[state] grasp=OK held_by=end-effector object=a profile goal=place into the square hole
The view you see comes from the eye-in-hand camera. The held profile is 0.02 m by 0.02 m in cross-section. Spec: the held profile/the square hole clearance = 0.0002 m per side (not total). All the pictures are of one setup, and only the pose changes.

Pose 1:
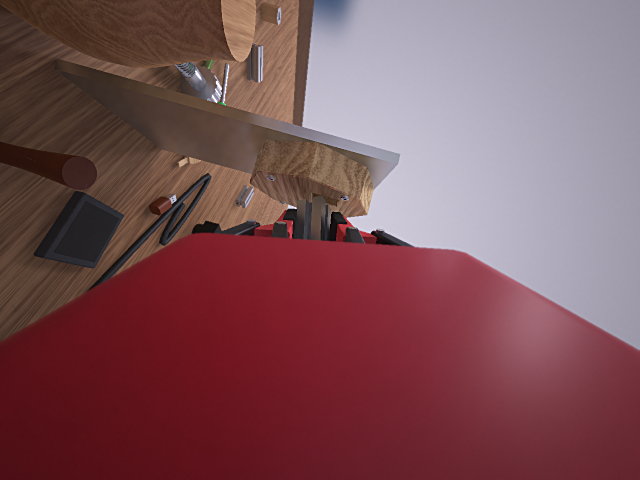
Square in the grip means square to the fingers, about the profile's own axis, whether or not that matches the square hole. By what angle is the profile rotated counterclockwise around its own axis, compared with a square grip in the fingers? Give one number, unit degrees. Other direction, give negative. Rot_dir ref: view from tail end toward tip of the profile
27

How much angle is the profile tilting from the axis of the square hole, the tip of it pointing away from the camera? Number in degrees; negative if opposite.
18

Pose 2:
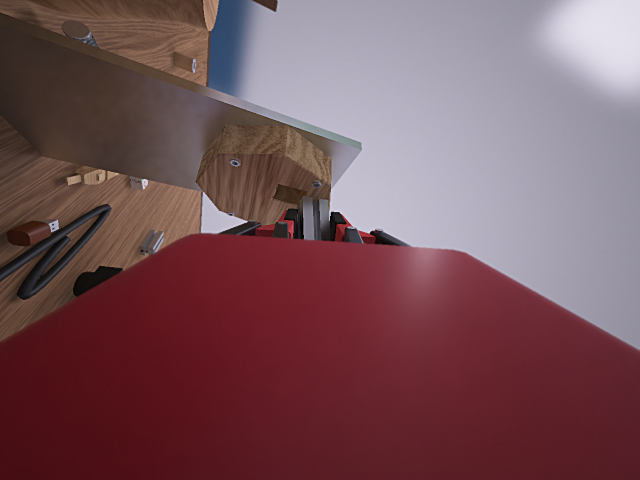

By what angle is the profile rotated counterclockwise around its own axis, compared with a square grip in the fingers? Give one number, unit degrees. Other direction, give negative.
-17

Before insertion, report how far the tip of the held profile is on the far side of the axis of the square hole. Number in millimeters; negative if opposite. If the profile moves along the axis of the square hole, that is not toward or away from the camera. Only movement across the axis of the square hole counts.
5.3

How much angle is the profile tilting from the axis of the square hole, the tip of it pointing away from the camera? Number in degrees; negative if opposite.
-1

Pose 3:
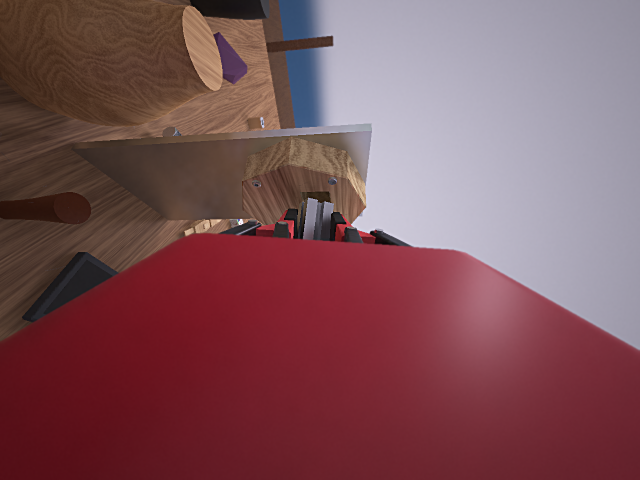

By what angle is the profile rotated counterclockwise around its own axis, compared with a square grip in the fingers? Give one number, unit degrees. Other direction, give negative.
-18

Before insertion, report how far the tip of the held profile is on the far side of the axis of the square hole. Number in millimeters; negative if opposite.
-1.8

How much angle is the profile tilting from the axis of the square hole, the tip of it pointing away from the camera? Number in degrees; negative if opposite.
-19

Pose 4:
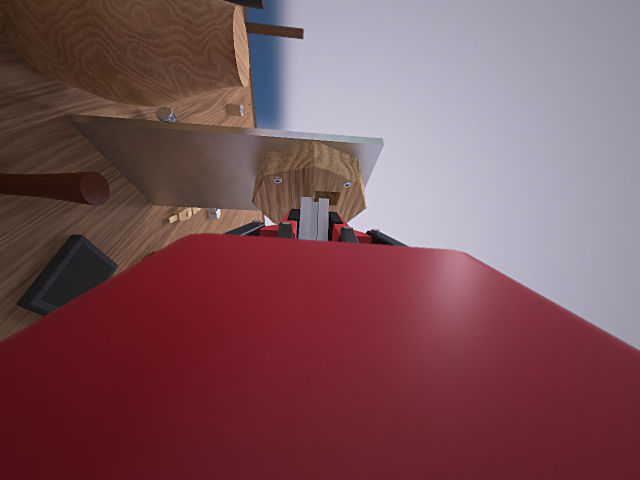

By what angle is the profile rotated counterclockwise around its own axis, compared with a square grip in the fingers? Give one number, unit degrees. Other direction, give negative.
0

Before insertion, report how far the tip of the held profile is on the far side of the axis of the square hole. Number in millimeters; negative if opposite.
-13.8

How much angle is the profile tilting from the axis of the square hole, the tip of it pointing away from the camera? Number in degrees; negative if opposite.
-2

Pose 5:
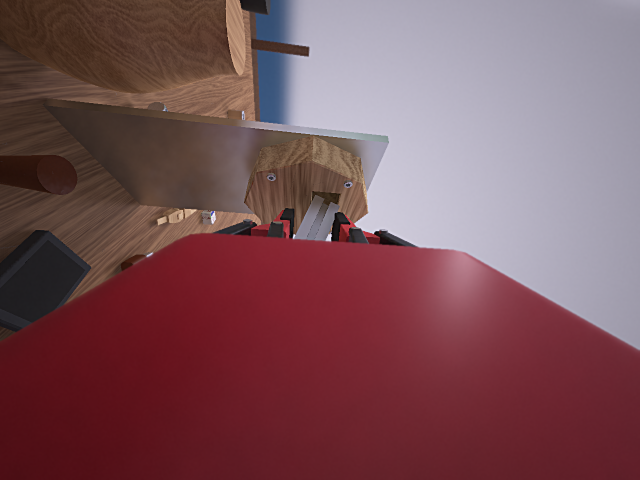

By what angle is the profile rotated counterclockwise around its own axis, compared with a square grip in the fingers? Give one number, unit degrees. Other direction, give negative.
-8

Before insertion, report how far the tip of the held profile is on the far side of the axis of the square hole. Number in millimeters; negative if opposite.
1.9

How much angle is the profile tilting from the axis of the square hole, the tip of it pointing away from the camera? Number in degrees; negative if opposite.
2

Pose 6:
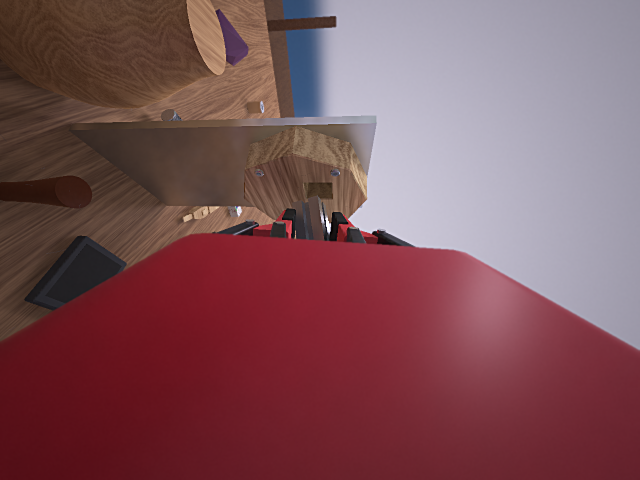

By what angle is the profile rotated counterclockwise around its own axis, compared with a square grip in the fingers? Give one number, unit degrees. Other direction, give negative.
24

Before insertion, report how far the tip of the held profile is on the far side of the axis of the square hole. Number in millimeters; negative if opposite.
3.0

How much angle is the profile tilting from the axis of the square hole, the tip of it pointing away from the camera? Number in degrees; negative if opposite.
-6

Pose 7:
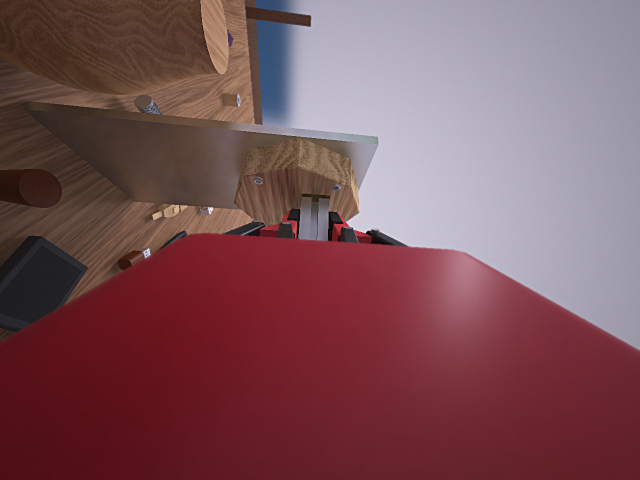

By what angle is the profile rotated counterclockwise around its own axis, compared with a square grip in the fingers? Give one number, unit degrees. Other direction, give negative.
0

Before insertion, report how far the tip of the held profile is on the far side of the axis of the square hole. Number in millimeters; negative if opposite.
0.0

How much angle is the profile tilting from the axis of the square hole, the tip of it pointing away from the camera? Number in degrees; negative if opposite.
0

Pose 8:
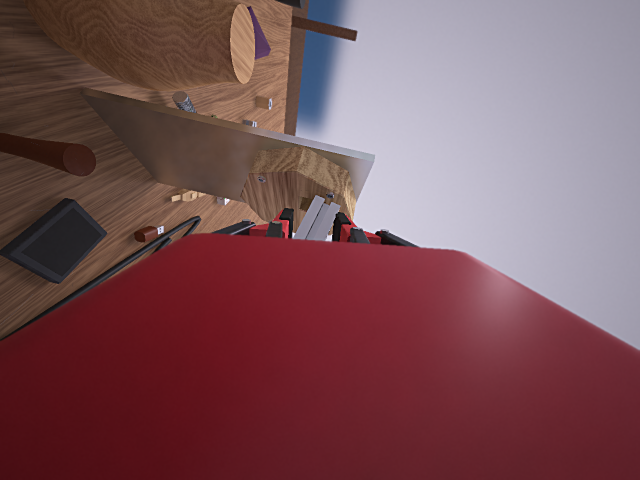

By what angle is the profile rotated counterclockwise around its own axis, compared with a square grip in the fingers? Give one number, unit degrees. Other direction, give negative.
-3

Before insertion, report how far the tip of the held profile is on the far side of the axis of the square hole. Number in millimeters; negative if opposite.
-14.4

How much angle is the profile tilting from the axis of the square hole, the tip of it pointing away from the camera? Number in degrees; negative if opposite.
0
